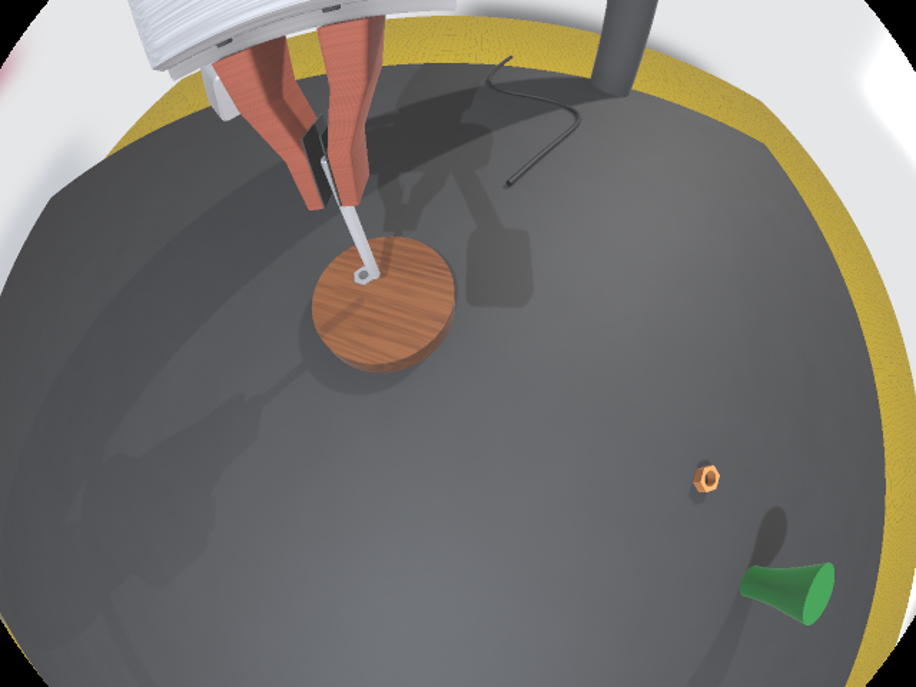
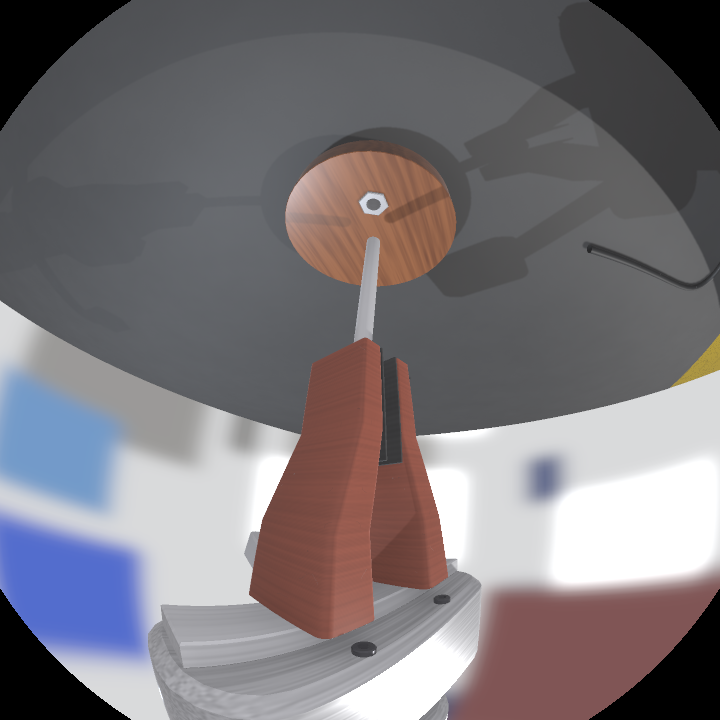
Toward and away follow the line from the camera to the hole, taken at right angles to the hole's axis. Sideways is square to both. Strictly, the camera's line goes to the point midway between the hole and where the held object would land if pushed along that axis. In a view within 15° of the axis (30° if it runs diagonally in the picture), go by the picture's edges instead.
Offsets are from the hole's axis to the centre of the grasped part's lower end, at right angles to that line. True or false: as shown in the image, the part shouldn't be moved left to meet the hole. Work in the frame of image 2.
False
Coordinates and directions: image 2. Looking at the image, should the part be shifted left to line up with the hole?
Yes
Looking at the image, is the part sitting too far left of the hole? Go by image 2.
No
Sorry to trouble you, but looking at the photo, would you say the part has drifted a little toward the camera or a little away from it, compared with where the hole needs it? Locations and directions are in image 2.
away
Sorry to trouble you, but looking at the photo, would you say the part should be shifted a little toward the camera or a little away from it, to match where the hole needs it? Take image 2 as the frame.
toward
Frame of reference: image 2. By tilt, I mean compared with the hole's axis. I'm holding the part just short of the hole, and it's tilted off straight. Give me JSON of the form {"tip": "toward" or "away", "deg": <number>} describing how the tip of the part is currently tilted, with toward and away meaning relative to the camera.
{"tip": "away", "deg": 1.6}
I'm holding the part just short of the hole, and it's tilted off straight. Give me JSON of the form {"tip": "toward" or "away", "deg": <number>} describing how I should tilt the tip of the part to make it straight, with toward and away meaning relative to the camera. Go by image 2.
{"tip": "toward", "deg": 1.6}
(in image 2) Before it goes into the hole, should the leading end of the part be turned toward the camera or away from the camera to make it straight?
toward
